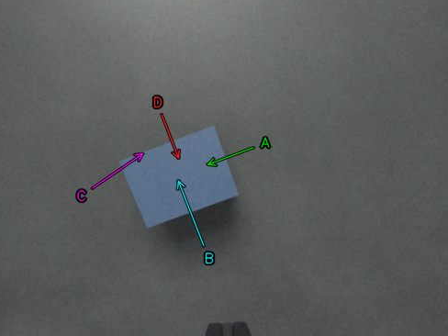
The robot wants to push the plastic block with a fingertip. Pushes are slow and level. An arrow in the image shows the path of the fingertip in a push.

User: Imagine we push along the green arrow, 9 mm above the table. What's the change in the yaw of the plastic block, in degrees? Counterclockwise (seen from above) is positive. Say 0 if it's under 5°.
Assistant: 0

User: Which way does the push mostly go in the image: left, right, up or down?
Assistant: left

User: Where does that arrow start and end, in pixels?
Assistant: From [253, 147] to [208, 164]
